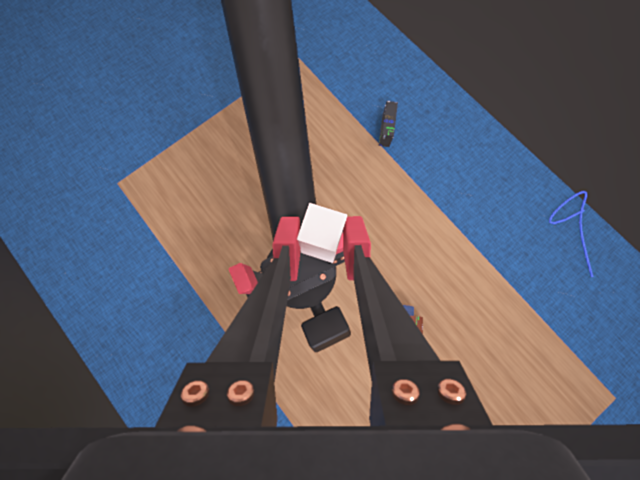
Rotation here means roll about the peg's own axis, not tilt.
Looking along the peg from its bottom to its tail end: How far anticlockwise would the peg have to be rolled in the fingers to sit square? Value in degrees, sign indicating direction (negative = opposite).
-18.6
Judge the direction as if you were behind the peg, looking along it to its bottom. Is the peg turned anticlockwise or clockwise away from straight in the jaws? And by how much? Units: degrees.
18.6 deg clockwise
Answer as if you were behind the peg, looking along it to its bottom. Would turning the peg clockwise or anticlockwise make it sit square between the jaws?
anticlockwise
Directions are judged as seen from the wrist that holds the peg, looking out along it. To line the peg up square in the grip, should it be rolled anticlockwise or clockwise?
anticlockwise
